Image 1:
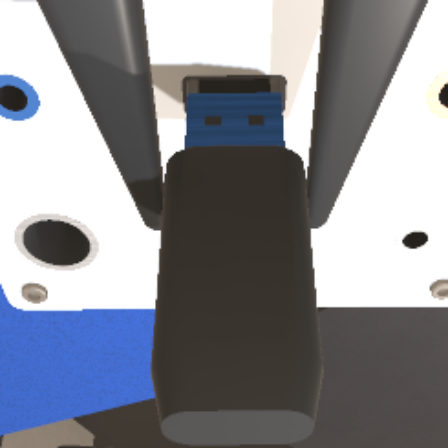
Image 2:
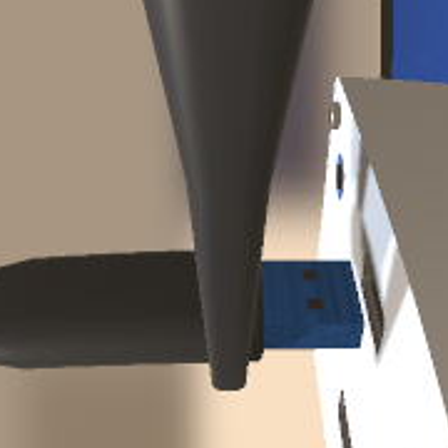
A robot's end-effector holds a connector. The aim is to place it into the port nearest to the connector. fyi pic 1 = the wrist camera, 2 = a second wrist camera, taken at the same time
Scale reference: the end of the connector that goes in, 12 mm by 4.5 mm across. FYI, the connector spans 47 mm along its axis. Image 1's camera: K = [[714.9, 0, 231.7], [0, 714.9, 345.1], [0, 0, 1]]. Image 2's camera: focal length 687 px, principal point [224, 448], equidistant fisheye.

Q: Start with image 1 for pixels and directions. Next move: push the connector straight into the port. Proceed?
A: Yes. It's lined up and straight, so slide it straight in.
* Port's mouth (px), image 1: [234, 95]
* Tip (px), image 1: [234, 106]
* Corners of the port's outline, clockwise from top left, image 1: [185, 79], [282, 78], [281, 111], [188, 112]
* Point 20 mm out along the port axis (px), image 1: [235, 203]
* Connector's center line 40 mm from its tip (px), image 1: [236, 364]
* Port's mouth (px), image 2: [372, 302]
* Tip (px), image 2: [355, 302]
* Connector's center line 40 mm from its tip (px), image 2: [37, 311]
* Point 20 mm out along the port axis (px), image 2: [212, 303]
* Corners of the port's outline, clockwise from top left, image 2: [367, 255], [384, 323], [377, 351], [362, 284]
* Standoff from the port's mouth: 2.2 mm
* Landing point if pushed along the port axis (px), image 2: [372, 303]
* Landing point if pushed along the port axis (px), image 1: [234, 96]
